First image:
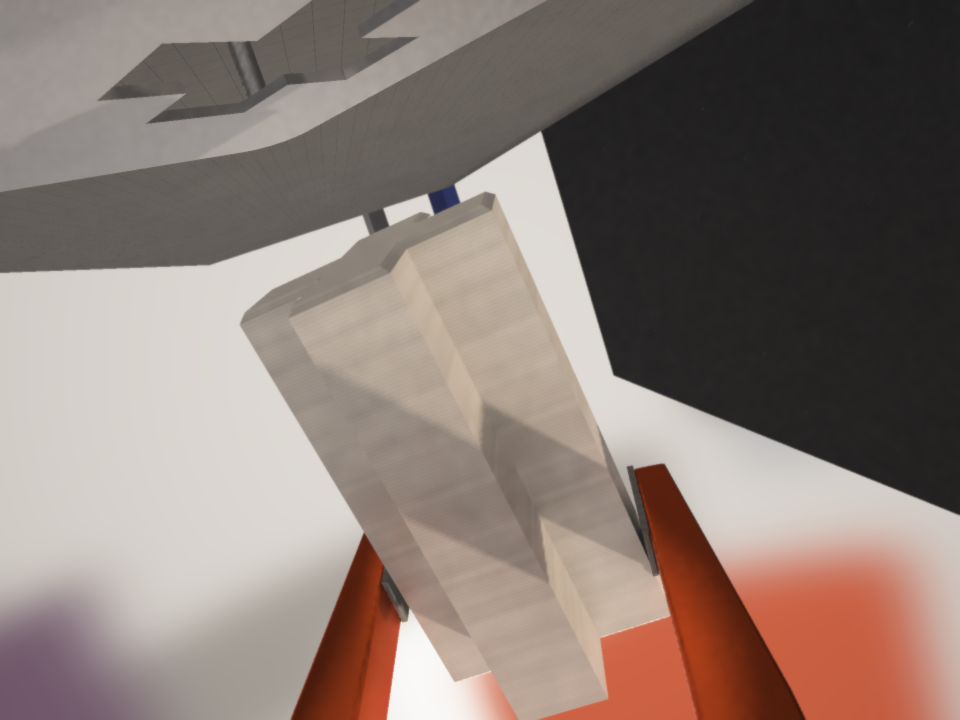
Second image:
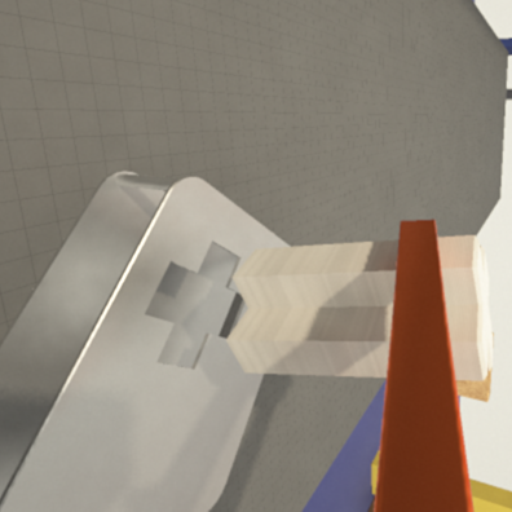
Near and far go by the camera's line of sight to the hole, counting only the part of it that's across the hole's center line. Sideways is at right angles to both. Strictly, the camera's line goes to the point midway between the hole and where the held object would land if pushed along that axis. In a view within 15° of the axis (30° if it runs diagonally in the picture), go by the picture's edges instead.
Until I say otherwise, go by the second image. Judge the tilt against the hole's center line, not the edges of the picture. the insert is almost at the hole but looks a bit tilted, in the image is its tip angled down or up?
its tip is angled down.
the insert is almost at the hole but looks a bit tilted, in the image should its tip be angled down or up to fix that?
its tip should be angled up.
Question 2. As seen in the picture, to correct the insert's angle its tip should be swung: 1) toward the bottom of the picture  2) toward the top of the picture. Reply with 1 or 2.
2
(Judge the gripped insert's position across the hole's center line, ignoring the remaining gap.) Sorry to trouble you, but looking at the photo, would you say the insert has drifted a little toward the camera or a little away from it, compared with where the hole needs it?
toward
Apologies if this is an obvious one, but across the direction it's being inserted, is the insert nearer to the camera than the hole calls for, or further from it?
nearer
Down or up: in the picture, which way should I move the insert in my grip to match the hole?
down
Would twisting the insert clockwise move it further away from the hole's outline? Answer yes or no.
Yes
